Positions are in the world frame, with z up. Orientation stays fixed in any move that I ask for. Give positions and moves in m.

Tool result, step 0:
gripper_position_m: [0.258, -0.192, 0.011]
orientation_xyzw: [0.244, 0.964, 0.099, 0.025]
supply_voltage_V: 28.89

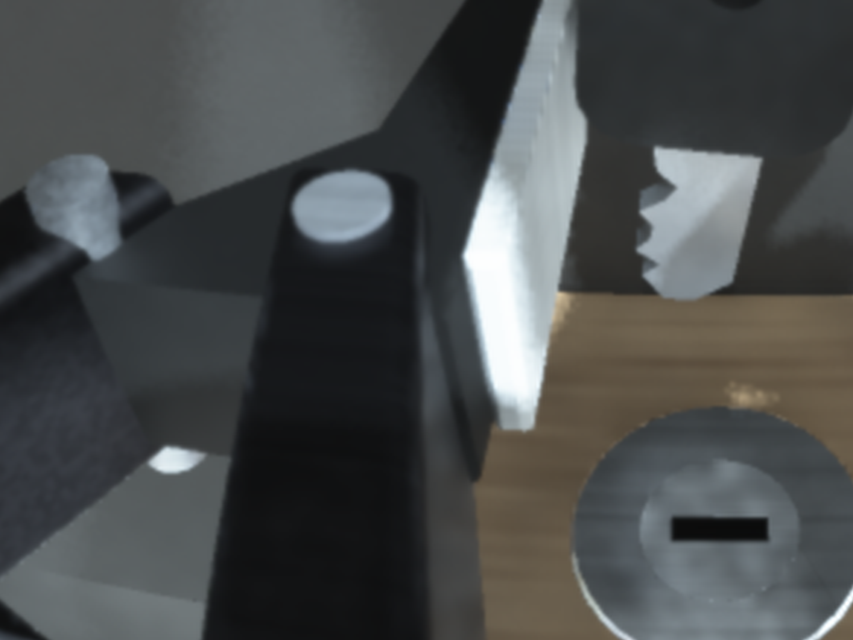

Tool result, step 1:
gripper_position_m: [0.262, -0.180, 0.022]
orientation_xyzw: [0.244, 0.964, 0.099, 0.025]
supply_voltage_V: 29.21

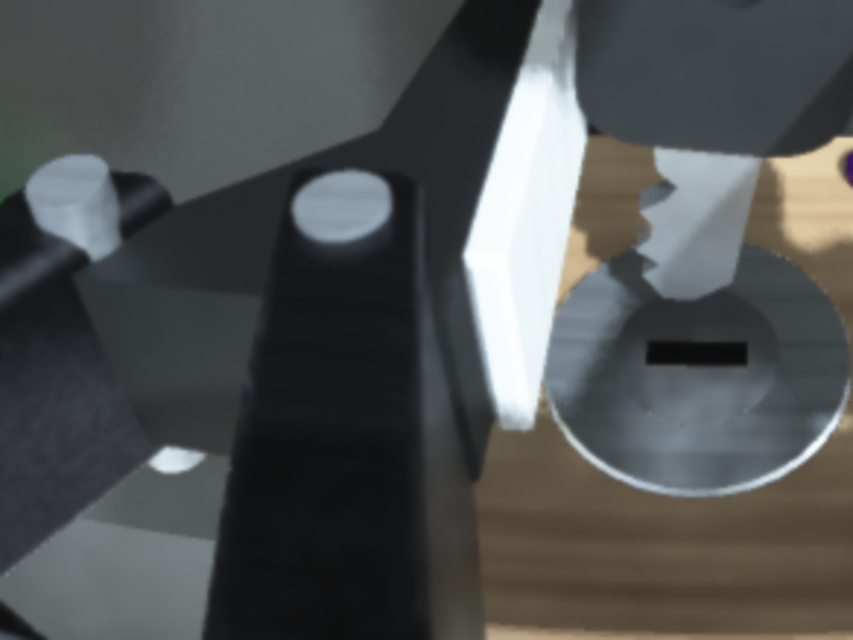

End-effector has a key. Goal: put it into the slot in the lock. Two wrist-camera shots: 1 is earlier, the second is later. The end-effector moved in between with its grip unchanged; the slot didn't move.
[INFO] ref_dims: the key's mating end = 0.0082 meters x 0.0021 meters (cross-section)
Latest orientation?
[0.244, 0.964, 0.099, 0.025]
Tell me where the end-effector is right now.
[0.262, -0.180, 0.022]
